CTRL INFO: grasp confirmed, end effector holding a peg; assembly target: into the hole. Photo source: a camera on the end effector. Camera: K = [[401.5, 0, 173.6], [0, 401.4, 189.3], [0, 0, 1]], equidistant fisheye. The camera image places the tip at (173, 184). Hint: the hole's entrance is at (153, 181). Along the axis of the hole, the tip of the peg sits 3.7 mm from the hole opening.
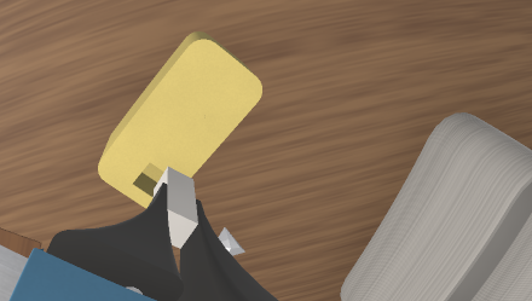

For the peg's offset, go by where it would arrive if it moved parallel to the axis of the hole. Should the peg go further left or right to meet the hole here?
left
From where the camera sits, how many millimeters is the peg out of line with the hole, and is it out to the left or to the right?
8.5 mm, to the right
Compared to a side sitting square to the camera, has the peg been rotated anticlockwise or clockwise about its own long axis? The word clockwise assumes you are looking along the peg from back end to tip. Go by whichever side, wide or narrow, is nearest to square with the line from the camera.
Clockwise
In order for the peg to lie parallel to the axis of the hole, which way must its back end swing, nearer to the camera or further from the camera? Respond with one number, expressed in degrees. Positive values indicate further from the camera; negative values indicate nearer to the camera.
0
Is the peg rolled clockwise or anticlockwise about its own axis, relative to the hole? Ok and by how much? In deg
Anticlockwise, 8°
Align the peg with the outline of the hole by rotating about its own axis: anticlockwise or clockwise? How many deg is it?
Clockwise, 8°
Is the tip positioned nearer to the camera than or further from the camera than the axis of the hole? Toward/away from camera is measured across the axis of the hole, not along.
Nearer
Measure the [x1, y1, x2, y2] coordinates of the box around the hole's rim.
[132, 162, 174, 199]
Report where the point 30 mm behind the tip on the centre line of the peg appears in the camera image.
(173, 224)
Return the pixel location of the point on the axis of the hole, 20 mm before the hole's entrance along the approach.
(150, 205)
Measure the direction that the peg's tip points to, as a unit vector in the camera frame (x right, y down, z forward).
[-0.01, -0.47, 0.88]
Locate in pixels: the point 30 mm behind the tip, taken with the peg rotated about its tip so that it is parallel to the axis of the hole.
(173, 224)
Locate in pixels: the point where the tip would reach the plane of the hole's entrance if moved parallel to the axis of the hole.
(173, 180)
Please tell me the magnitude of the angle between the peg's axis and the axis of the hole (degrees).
0°
